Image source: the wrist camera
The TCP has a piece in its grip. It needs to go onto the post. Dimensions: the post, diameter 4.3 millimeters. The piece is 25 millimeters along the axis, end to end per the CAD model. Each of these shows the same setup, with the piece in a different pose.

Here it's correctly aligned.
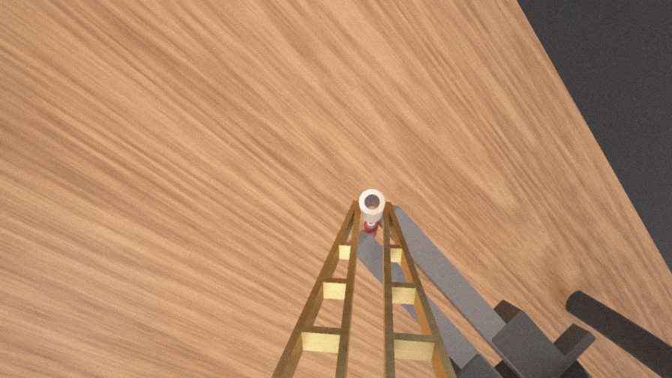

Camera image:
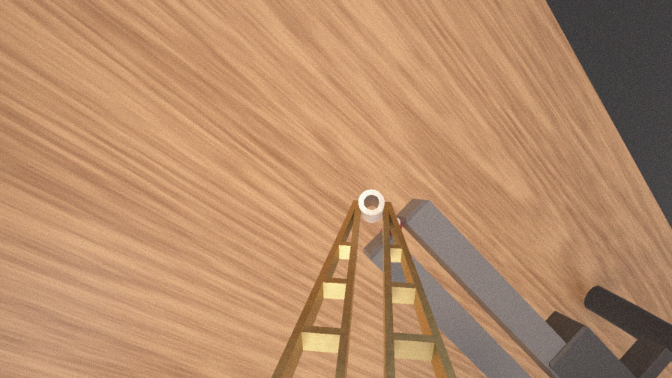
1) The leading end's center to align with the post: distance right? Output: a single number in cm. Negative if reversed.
0.87
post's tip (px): [395, 222]
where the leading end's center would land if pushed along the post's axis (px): [371, 212]
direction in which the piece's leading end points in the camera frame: [0.10, 0.18, 0.98]
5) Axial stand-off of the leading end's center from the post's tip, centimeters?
Can't tell exactly when looking along the axis: about 0.00 to 1.20 cm. A look from the side would help.

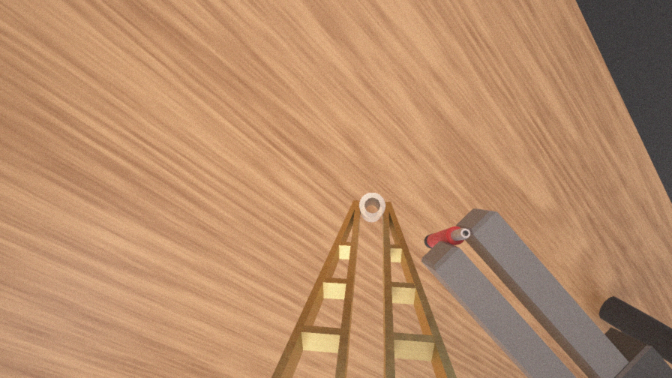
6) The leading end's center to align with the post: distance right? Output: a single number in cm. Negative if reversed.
3.35
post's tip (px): [465, 233]
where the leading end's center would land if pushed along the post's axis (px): [371, 211]
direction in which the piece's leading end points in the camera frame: [0.09, 0.14, 0.99]
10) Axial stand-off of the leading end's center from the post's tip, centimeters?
Can't tell exactly when looking along the axis: about 0.00 to 1.20 cm. A look from the side would help.

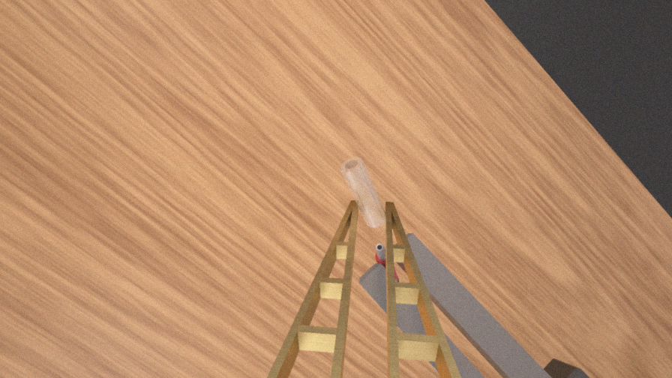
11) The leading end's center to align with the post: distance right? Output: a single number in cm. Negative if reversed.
-0.26
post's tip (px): [379, 247]
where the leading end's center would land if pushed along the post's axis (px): [384, 243]
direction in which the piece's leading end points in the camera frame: [0.39, 0.76, 0.53]
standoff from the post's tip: 2.83 cm

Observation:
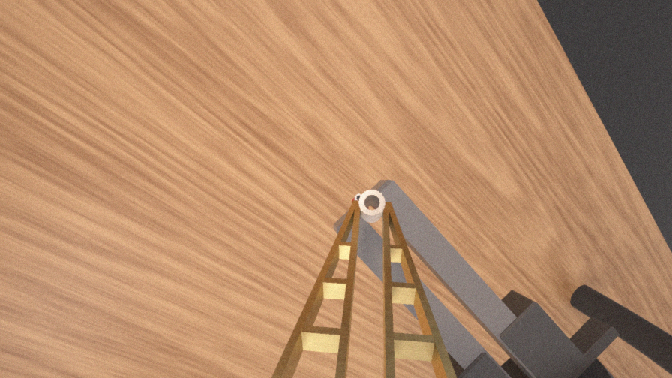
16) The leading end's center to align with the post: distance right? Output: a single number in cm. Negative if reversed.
-0.48
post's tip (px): [359, 198]
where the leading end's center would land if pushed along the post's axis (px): [371, 215]
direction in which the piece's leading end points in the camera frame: [0.09, 0.18, 0.98]
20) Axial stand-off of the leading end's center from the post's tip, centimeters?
Can't tell exactly when looking along the axis: about 0.60 to 2.20 cm. A look from the side would help.

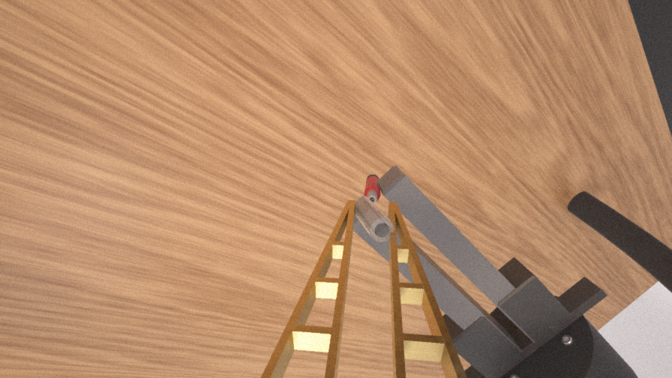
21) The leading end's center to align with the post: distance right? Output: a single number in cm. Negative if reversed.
0.39
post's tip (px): [372, 199]
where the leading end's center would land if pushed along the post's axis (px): [362, 200]
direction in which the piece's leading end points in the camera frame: [-0.18, -0.25, 0.95]
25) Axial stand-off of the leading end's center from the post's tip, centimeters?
Can't tell exactly when looking along the axis: about 0.90 to 2.40 cm. A look from the side would help.

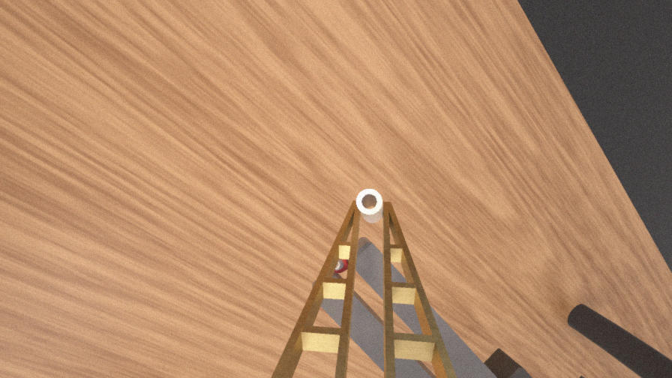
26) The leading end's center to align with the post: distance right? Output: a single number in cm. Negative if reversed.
-1.44
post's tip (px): [335, 264]
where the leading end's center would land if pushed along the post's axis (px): [372, 215]
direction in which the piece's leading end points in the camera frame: [0.14, 0.19, 0.97]
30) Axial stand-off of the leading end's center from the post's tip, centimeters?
Can't tell exactly when looking along the axis: about 0.50 to 2.00 cm. A look from the side would help.

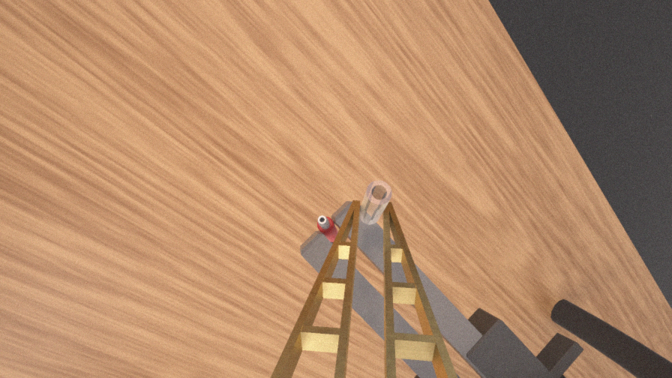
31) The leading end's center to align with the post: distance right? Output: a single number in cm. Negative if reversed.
-1.87
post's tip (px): [322, 219]
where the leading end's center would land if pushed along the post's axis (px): [368, 219]
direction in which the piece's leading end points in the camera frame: [-0.03, 0.33, 0.94]
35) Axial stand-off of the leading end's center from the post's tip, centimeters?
Can't tell exactly when looking along the axis: about 0.90 to 2.40 cm. A look from the side would help.
